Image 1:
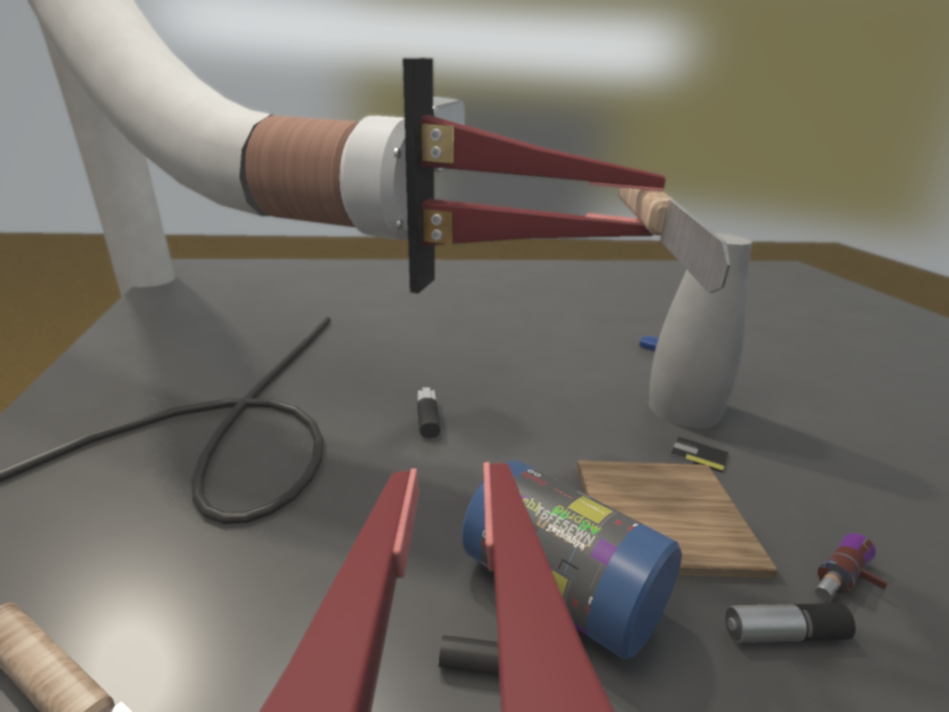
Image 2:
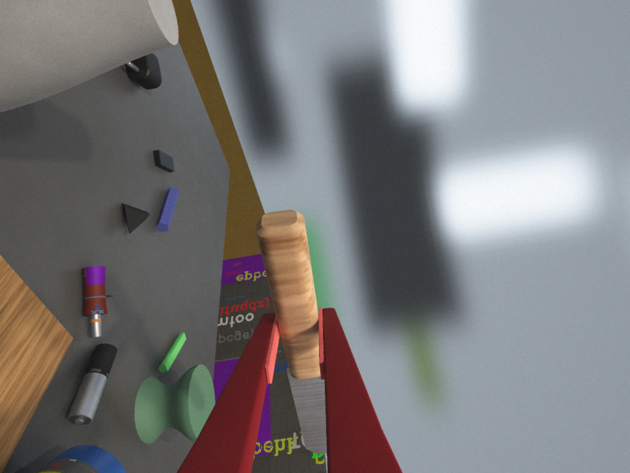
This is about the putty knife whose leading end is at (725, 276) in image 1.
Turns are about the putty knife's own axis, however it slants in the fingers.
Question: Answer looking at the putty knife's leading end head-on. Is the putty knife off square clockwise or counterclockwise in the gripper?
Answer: clockwise

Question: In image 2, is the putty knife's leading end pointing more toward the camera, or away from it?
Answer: away

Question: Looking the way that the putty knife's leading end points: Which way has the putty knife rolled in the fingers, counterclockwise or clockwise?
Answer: counterclockwise

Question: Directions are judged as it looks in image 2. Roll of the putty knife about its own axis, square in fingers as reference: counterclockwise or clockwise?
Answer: counterclockwise
